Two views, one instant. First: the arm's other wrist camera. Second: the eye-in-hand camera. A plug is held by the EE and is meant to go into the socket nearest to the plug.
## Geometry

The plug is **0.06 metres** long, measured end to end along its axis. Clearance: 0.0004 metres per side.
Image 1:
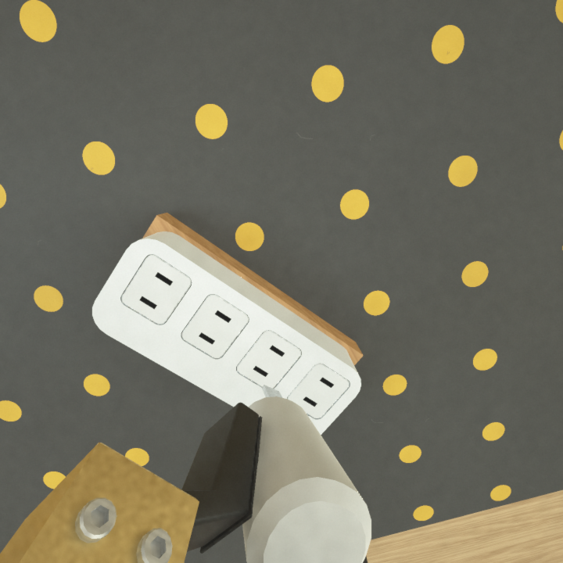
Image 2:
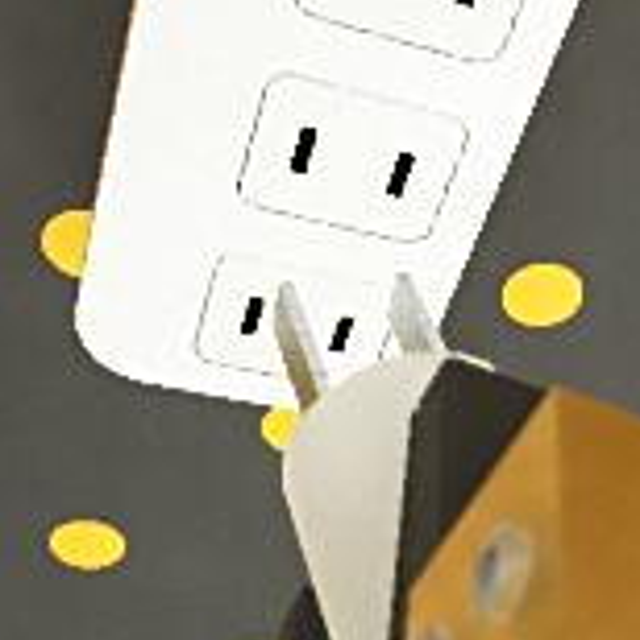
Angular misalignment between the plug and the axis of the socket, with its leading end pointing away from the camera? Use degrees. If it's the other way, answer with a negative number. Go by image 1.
15
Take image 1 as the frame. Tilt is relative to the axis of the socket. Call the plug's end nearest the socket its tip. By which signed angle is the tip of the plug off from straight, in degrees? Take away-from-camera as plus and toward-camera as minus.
+15°
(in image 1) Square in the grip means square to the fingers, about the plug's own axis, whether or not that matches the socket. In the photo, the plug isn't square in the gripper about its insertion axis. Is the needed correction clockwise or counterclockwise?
Clockwise
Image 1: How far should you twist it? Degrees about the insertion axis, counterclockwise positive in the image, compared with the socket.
-7
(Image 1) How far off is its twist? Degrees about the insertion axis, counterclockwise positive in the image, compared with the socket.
+7
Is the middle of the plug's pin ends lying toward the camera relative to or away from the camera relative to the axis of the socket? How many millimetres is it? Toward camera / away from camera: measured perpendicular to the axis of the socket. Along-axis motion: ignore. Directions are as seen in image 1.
toward, 0.1 mm
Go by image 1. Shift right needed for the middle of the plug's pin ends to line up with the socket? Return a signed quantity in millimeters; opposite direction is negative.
2.5
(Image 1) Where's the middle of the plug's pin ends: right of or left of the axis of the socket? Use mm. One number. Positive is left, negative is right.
2.5
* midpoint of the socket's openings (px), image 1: (268, 361)
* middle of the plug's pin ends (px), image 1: (262, 405)
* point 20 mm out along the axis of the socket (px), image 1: (269, 388)
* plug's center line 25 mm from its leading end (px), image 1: (276, 443)
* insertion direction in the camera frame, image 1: [-0.04, -0.29, 0.96]
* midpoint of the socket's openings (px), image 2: (352, 163)
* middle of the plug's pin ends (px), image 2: (340, 297)
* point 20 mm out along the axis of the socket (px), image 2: (349, 257)
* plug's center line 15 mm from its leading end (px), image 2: (381, 398)
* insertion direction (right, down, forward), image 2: [-0.10, -0.60, 0.79]
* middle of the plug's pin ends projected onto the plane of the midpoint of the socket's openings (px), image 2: (346, 147)
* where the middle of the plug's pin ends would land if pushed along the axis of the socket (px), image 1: (263, 361)
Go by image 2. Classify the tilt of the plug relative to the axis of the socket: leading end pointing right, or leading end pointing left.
left
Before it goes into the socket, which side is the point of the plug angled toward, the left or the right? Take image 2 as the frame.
It's angled toward the left.
